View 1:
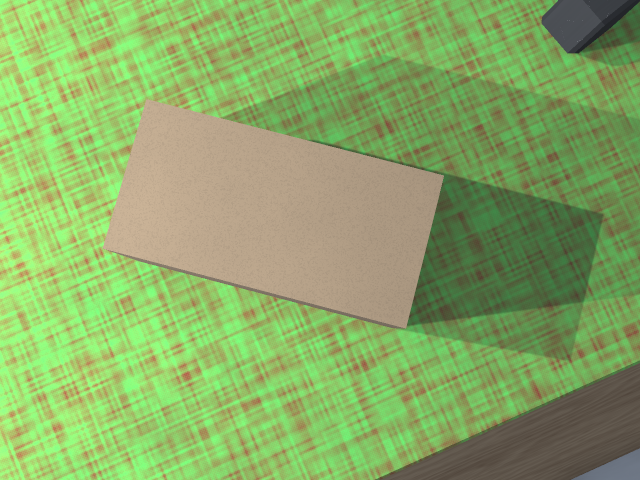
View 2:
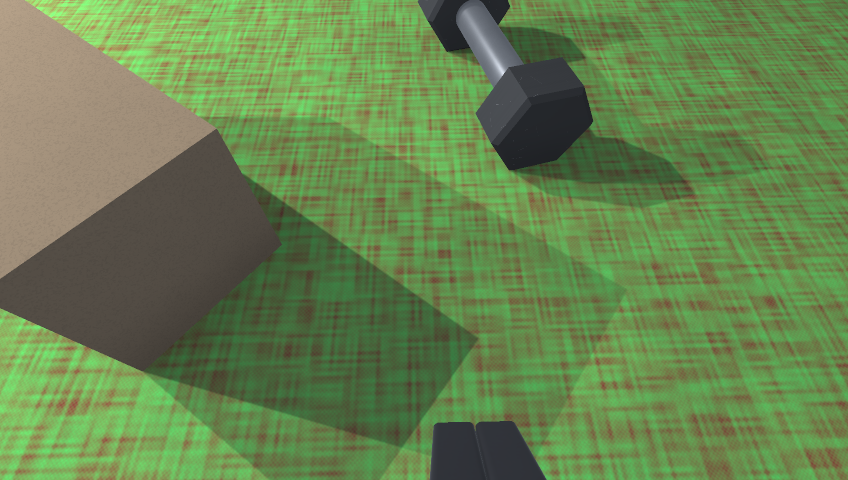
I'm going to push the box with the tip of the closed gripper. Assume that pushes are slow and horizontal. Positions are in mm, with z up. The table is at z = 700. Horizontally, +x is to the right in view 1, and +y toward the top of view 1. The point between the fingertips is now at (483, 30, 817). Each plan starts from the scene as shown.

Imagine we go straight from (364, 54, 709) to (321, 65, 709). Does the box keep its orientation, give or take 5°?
Yes.

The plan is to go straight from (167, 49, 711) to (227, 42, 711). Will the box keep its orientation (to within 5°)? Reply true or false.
true

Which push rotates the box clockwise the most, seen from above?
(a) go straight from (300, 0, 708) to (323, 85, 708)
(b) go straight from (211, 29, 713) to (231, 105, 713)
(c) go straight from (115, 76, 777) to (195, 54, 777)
(b)

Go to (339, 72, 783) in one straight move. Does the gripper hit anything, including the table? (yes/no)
yes

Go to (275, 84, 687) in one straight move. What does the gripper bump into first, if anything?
The box
